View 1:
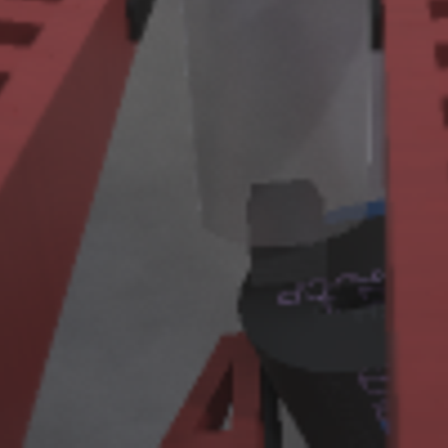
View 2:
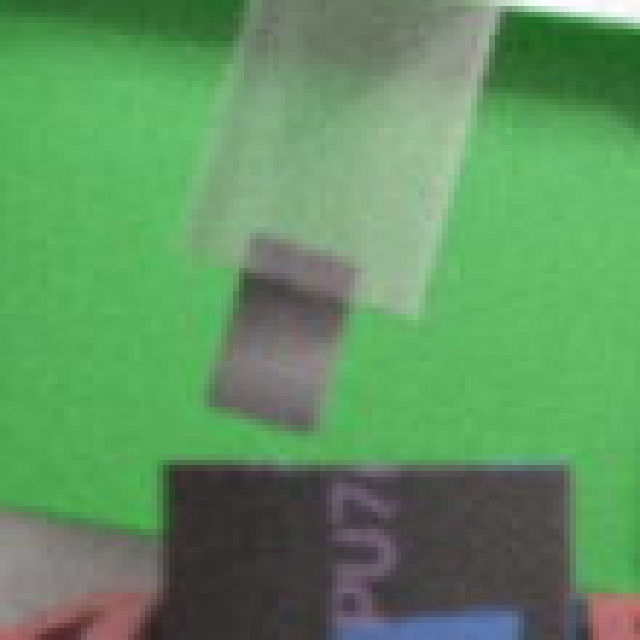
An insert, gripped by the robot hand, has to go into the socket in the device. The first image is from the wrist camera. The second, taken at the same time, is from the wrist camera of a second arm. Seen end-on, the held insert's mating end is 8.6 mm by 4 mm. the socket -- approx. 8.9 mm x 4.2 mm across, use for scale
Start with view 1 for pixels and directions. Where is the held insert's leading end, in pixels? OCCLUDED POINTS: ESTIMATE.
(286,272)
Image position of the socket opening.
(354,295)
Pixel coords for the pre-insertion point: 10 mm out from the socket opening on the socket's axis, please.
(330,239)
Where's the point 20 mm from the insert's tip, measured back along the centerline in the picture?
(281,151)
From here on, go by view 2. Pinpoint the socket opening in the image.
(349,466)
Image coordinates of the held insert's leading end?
(256,421)
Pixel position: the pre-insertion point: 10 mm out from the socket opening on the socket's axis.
(349,331)
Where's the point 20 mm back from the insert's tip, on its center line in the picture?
(327,171)
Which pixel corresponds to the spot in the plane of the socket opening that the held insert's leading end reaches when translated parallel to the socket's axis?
(256,463)
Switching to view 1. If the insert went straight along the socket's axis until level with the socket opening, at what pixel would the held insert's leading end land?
(294,289)
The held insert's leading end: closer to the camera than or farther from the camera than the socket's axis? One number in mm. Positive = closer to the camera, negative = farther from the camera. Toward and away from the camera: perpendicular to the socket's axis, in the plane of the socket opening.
-4.6
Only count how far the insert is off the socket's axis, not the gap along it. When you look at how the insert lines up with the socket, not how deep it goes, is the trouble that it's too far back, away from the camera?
Yes
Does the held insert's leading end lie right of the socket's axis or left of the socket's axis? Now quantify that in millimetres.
6.2 mm left
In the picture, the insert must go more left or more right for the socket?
More right
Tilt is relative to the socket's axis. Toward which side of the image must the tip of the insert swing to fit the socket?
Right
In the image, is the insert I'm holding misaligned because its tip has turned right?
No
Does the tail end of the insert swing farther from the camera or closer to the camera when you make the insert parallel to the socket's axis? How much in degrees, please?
5° farther
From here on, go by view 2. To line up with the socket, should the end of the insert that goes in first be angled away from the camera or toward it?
toward
